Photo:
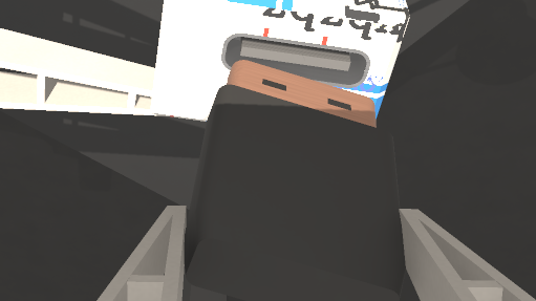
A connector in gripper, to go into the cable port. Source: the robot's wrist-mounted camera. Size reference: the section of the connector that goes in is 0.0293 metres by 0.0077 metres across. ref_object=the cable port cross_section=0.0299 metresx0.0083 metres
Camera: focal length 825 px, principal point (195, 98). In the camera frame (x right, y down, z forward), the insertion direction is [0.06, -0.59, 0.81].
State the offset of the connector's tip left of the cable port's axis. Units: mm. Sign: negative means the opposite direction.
-0.6
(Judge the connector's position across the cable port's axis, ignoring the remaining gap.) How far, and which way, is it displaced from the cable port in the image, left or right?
0.6 mm right
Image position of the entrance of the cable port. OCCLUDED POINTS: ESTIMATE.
(295, 61)
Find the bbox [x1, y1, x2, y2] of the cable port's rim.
[226, 36, 365, 84]
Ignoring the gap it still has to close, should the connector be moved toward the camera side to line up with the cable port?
No
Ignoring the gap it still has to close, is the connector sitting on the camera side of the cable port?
Yes
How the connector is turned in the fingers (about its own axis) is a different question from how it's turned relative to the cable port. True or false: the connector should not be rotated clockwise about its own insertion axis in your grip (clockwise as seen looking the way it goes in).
True
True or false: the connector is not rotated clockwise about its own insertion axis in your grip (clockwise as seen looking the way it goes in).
False
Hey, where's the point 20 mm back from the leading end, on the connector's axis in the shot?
(297, 158)
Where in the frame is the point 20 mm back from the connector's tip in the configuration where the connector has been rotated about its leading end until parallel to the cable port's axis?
(305, 158)
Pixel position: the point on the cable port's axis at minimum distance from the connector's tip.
(298, 101)
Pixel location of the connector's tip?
(300, 92)
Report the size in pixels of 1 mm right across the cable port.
4.7
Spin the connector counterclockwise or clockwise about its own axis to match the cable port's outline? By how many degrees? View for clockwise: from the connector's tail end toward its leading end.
8° counterclockwise
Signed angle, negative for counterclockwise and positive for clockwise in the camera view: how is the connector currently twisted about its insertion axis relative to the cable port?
8°
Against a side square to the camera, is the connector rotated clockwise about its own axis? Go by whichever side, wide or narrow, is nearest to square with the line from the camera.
Yes
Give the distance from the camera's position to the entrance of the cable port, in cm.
17.7 cm
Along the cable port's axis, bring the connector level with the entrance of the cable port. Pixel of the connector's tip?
(297, 52)
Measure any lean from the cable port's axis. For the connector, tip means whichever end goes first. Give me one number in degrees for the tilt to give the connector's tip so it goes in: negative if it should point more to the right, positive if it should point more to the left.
+4°
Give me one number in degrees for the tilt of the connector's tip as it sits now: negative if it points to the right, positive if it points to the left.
-4°
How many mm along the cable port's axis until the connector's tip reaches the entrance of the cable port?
14.7 mm
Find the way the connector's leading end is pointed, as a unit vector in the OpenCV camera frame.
[0.13, -0.59, 0.80]
